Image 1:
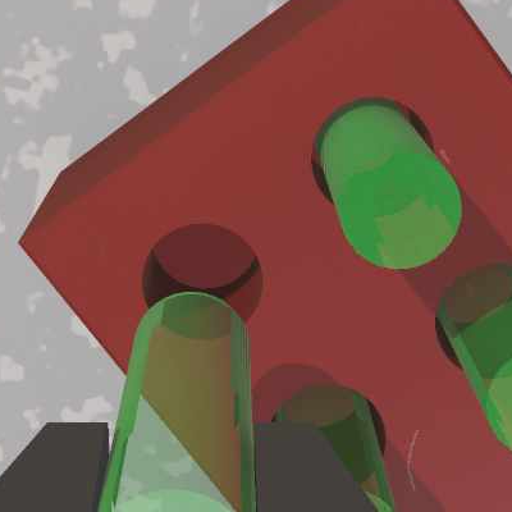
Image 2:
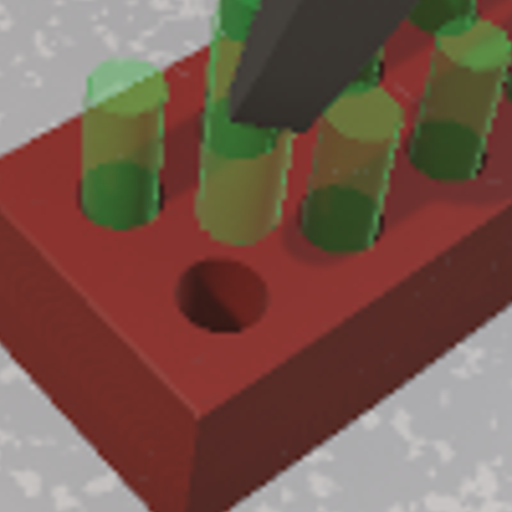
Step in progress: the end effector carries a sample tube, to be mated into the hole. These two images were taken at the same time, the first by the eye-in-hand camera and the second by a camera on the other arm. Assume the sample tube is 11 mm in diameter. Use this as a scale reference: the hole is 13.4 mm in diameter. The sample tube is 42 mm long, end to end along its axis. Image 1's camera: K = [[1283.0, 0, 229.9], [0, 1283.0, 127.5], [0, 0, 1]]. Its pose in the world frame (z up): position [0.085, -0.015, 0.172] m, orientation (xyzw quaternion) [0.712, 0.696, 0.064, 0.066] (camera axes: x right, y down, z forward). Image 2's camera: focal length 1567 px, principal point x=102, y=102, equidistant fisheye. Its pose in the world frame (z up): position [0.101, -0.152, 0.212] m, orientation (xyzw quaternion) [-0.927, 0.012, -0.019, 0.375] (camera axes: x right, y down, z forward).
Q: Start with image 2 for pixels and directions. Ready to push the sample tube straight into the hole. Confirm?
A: Yes. It's lined up and straight, so slide it straight in.
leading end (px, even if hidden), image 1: x=191, y=343
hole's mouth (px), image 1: x=202, y=282
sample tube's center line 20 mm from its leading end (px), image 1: x=184, y=429
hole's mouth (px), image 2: x=222, y=294
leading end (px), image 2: x=237, y=215
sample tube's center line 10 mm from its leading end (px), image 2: x=244, y=165
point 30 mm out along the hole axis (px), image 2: x=241, y=151
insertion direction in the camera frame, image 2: [-0.03, 0.70, 0.72]
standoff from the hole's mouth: 18.1 mm
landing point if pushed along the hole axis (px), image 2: x=225, y=298
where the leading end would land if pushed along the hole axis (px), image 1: x=196, y=286

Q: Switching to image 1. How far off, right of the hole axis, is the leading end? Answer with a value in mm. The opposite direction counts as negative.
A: -0.6
